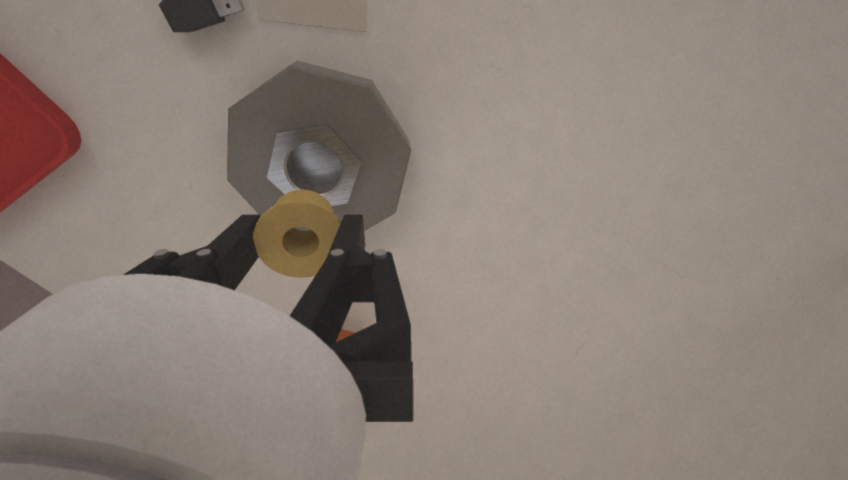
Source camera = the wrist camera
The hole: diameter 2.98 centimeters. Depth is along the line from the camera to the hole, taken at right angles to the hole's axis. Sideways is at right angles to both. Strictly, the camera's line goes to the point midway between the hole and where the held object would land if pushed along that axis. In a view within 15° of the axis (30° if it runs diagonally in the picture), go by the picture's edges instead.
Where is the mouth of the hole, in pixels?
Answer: (314, 170)
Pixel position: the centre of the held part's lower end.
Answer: (304, 216)
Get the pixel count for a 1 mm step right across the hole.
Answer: 1.9
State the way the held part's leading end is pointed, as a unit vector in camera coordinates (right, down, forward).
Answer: [-0.19, -0.53, 0.83]
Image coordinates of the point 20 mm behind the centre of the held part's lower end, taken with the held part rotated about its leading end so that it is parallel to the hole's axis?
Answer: (296, 237)
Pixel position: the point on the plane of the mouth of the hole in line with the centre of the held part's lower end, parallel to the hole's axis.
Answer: (315, 187)
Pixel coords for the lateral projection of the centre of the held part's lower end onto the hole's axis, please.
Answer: (302, 197)
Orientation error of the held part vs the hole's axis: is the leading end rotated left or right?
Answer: left
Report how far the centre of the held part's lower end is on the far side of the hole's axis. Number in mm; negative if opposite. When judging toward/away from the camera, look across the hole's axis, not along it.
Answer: +9.3
